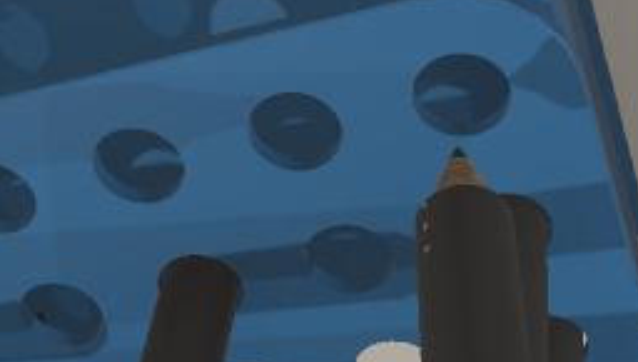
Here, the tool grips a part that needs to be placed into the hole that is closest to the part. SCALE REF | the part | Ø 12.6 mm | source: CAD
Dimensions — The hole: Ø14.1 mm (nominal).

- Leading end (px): (458,151)
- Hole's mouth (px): (461,95)
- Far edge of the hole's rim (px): (458,136)
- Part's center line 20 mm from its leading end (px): (466,248)
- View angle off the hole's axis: 34°
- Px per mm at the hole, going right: 7.1
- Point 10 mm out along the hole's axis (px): (458,137)
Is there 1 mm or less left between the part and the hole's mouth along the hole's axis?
No
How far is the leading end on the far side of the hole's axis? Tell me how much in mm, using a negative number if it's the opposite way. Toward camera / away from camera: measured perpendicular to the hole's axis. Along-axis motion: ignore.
-0.7
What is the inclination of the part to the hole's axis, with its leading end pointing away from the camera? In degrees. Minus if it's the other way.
-1
